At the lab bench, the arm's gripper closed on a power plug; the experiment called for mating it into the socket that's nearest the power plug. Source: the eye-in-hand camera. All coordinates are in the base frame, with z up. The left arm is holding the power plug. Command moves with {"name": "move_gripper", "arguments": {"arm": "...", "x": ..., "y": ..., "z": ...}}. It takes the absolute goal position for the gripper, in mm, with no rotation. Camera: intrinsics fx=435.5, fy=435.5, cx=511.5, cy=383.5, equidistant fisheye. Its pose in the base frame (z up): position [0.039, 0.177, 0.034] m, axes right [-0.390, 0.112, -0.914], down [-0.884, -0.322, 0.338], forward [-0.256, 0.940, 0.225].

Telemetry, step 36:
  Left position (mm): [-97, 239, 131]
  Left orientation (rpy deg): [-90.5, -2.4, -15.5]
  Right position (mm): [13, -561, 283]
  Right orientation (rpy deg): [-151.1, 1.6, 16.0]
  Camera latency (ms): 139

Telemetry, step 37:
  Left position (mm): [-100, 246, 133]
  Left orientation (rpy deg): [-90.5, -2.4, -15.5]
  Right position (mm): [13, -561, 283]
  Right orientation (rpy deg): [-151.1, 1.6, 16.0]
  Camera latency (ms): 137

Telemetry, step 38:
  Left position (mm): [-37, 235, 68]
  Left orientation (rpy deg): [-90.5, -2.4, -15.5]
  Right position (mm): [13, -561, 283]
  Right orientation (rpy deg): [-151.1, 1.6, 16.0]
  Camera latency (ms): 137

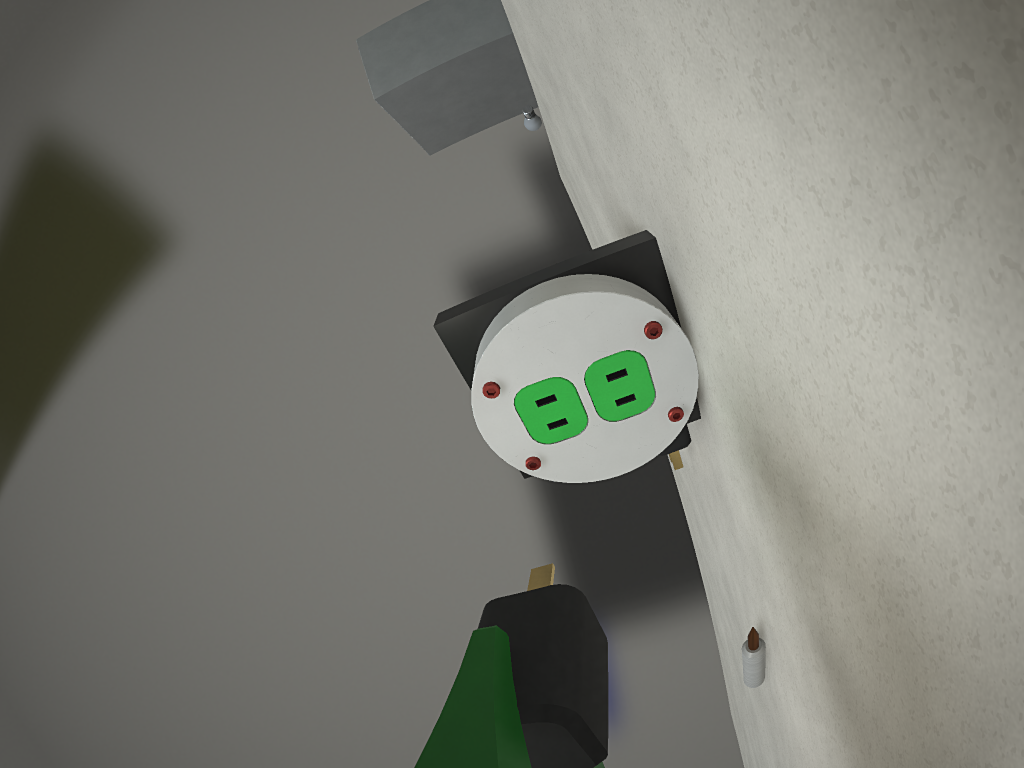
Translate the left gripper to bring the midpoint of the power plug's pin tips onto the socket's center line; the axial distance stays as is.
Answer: {"name": "move_gripper", "arguments": {"arm": "left", "x": -37, "y": 235, "z": 63}}
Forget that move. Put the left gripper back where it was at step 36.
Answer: {"name": "move_gripper", "arguments": {"arm": "left", "x": -97, "y": 239, "z": 131}}
